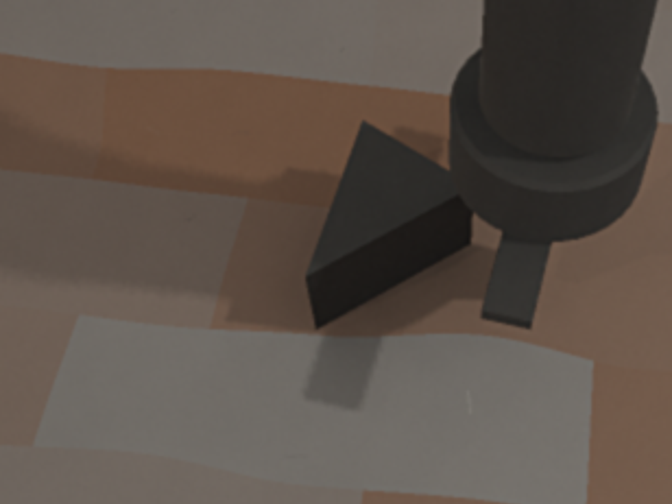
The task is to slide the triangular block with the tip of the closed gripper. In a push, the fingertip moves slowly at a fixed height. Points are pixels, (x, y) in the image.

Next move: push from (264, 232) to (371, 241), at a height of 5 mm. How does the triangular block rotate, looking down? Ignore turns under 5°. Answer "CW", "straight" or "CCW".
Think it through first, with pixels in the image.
In the image, it goes mostly right.
The center of mass is at (384, 222). Projected to the push's height, it's at (385, 243).
The push's line passes through the center of mass.
Pushing right, through the center of mass, slides it with almost no turn.
Answer: straight
